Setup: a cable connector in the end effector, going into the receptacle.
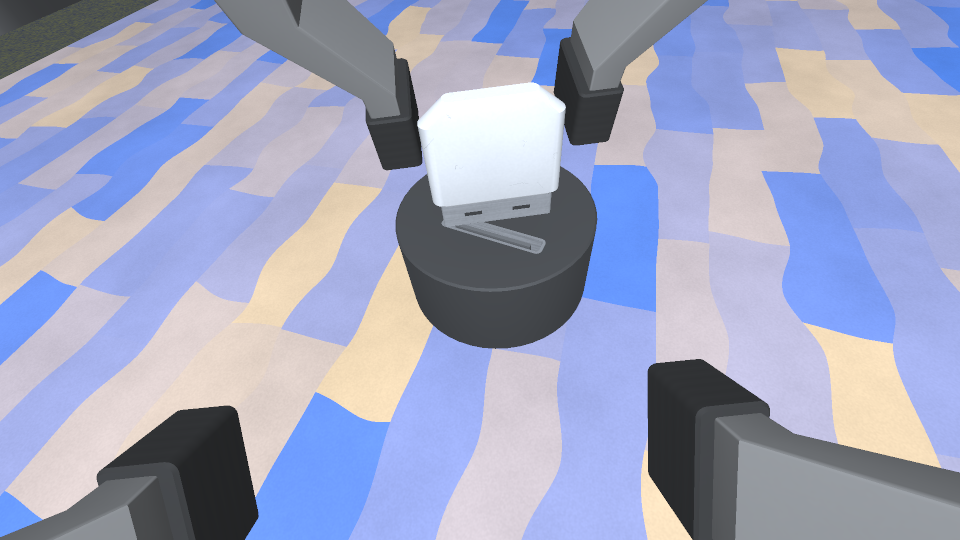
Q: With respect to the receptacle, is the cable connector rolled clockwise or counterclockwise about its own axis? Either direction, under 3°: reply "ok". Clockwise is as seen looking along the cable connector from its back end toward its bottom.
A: counterclockwise
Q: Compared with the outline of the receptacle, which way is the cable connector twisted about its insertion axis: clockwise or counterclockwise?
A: It's twisted counterclockwise.
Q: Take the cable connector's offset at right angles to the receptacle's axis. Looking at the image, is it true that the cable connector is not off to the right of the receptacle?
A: No
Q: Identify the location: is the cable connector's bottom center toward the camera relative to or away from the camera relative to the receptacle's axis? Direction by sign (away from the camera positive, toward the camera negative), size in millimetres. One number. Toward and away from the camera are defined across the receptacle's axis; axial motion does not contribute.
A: 1.6
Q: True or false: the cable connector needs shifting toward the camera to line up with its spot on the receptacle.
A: True
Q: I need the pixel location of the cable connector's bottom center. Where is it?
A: x=496, y=215
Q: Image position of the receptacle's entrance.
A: x=491, y=232
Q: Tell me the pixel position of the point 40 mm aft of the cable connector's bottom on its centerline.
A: x=490, y=100
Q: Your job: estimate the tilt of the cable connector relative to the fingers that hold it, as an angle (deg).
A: 11°
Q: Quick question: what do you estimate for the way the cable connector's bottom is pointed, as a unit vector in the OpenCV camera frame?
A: [0.07, 0.64, 0.77]
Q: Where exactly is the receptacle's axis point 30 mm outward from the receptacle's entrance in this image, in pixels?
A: x=486, y=157
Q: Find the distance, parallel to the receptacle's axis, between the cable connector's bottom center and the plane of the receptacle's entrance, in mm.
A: 6.1 mm
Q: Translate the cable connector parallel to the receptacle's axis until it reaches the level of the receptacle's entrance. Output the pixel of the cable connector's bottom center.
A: x=497, y=228
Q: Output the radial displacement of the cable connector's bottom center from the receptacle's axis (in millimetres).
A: 2.6 mm
